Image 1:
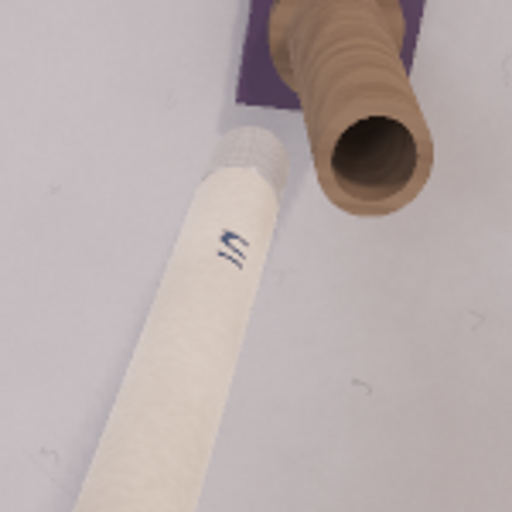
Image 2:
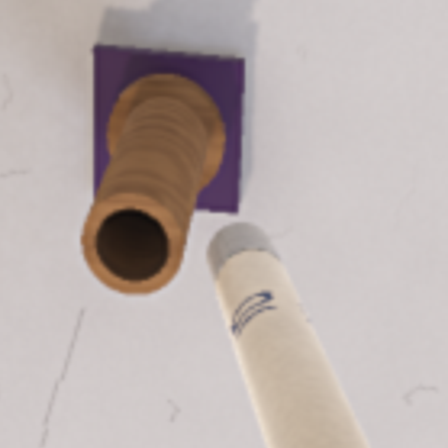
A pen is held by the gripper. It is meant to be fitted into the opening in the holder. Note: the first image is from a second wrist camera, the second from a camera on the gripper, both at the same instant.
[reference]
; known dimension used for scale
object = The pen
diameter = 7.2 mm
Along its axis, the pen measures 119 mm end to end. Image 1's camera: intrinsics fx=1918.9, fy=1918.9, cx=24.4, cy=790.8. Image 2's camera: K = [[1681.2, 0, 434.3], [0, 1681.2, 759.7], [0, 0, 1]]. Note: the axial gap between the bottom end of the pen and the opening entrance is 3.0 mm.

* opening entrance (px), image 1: [374, 159]
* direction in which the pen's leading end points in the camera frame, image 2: [-0.20, -0.51, 0.84]
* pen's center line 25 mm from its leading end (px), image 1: [215, 267]
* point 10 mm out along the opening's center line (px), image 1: [385, 194]
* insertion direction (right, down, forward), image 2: [-0.06, -0.55, 0.83]
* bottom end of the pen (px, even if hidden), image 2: [240, 255]
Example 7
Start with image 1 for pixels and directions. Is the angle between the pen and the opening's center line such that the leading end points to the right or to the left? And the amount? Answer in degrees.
8.5 degrees right
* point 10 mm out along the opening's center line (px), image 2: [123, 275]
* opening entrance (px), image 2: [132, 245]
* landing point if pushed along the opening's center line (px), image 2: [241, 246]
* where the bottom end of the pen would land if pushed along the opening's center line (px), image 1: [248, 153]
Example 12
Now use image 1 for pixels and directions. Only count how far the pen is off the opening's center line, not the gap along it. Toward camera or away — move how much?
4 mm away from the camera.
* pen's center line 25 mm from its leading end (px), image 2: [269, 327]
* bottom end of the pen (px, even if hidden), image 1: [250, 163]
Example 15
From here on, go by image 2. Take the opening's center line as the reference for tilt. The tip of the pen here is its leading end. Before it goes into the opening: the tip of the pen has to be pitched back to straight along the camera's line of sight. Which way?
Toward the lens
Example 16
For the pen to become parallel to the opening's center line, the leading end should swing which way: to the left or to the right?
right
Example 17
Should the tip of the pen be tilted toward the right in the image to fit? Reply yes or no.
yes
